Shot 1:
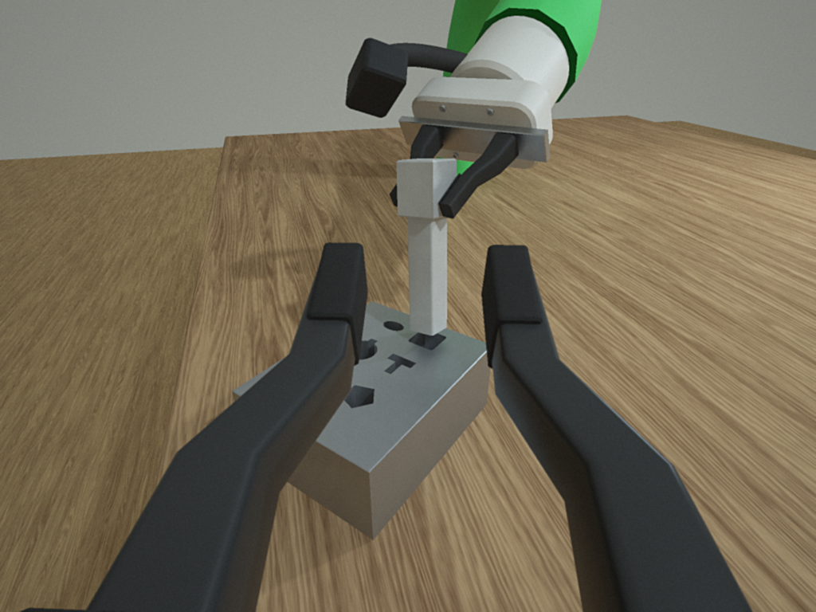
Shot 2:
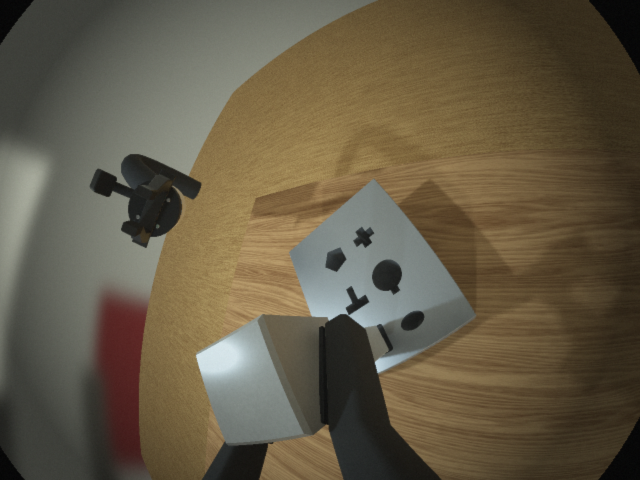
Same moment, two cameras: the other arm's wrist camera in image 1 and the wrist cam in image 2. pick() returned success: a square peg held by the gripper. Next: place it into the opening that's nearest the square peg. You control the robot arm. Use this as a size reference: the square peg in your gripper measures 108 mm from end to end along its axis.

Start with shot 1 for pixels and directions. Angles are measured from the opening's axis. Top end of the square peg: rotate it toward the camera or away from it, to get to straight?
Toward
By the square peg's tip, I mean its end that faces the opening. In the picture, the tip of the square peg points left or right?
right
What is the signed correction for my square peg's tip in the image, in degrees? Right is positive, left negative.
-2°
